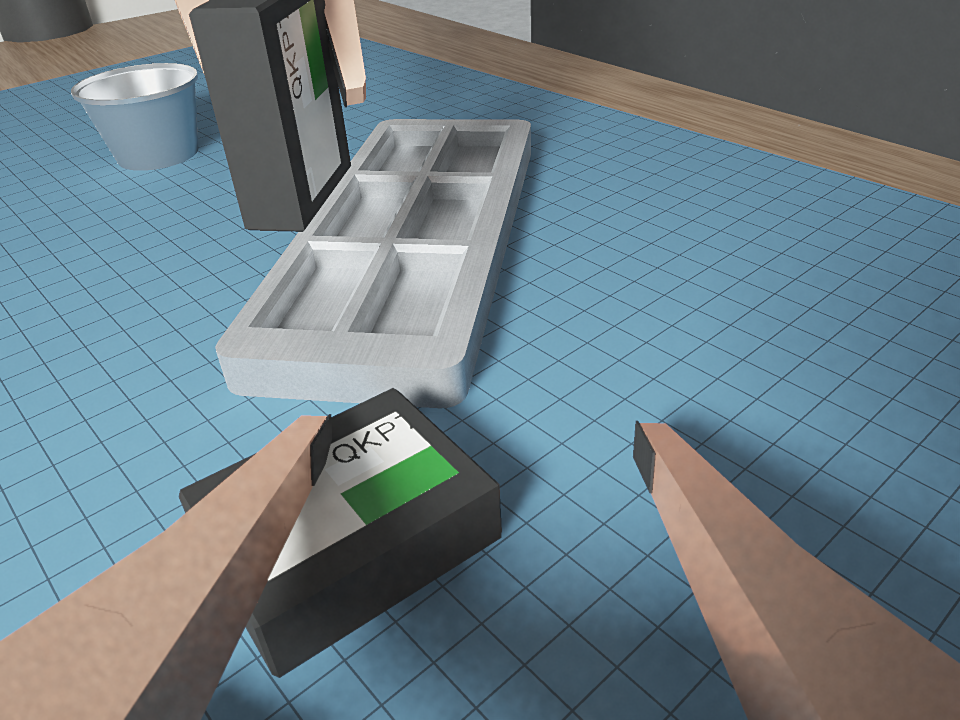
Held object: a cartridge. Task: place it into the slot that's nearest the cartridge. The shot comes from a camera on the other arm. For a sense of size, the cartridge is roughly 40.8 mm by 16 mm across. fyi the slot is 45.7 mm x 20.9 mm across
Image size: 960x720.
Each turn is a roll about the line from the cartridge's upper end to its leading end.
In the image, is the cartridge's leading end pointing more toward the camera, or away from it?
away

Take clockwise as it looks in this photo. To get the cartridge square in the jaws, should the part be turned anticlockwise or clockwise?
anticlockwise
